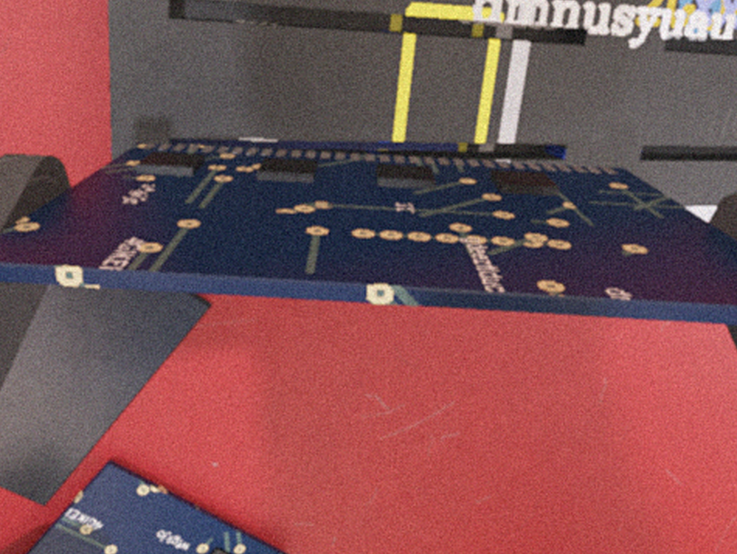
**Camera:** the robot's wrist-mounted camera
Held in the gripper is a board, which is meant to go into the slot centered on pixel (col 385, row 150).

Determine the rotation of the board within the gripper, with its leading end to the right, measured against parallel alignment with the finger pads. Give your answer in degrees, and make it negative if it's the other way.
0

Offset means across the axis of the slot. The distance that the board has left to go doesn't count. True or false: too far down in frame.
False

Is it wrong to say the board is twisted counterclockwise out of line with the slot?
No

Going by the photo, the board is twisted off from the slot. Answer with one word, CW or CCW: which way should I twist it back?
CW

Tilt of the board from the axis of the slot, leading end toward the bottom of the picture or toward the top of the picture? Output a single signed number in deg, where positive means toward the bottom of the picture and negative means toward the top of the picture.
2

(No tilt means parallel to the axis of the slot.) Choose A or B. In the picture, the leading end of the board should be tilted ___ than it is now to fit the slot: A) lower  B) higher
B
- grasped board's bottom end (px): [379, 160]
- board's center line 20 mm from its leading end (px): [383, 200]
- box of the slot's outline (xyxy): [171, 139, 565, 159]
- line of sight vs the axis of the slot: 25°
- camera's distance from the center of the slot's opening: 11.3 cm
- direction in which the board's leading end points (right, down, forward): [0.04, -0.31, 0.95]
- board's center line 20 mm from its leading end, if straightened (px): [442, 202]
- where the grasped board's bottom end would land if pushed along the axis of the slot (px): [346, 138]
